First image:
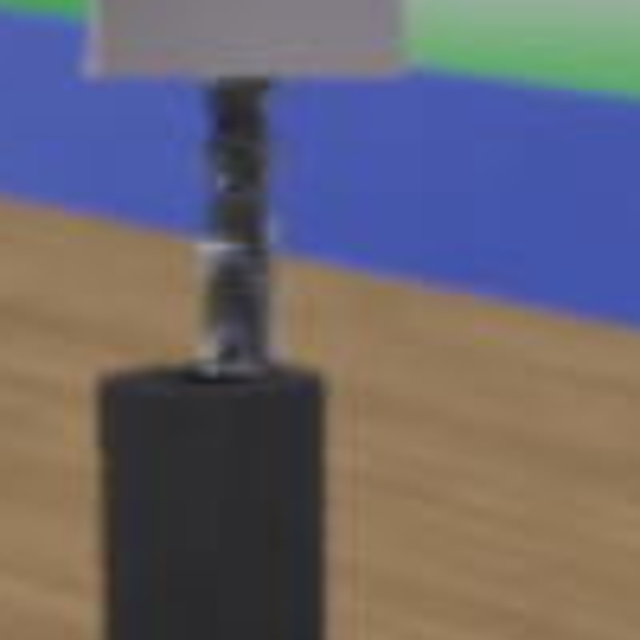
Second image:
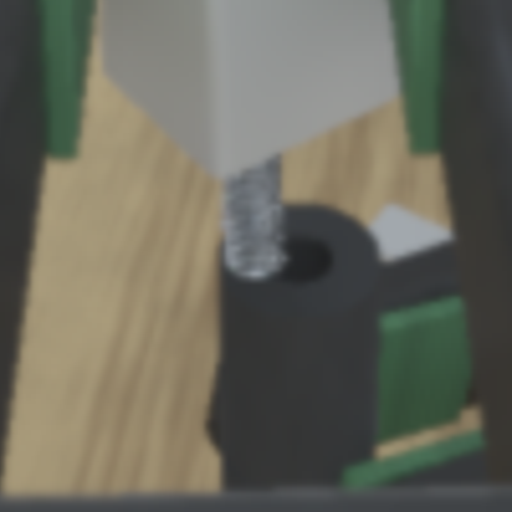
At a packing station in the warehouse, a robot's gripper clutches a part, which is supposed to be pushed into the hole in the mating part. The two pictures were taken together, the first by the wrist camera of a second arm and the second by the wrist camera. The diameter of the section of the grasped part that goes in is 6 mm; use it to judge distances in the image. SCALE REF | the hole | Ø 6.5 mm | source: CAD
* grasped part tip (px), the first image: (238, 367)
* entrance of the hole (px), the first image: (210, 378)
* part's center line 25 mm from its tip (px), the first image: (238, 19)
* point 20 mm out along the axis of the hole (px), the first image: (205, 95)
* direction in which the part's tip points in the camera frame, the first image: [0.00, 0.99, 0.16]
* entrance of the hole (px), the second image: (299, 257)
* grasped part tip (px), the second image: (254, 257)
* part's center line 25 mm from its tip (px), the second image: (247, 43)
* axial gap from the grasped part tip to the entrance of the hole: 0 mm
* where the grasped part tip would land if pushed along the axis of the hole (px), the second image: (254, 259)
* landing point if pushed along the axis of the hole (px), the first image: (238, 370)
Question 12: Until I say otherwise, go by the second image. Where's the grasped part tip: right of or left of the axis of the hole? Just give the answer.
left
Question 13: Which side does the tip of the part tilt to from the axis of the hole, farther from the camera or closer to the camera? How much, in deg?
0°
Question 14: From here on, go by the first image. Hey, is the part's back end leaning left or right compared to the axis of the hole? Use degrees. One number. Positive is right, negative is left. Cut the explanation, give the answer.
1
